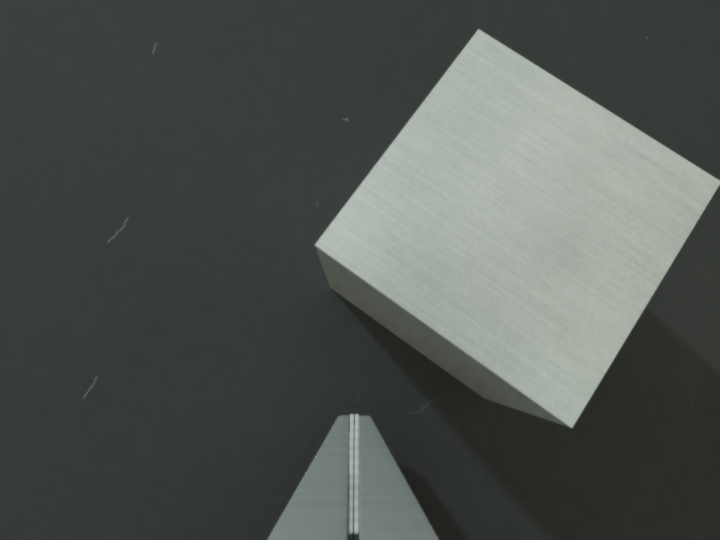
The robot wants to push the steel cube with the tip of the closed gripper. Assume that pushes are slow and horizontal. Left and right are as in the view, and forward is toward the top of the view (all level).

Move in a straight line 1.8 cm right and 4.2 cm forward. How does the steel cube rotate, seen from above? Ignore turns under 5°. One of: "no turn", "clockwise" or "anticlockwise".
clockwise

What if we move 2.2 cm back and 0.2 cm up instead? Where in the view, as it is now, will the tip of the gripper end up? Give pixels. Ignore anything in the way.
(354, 515)

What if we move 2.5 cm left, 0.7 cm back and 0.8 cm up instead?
(247, 458)

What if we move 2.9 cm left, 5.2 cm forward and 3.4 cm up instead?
(210, 175)

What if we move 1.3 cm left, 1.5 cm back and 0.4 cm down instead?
(302, 481)

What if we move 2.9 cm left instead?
(241, 421)

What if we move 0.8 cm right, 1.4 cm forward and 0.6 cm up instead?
(385, 365)

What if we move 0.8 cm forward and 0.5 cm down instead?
(354, 386)
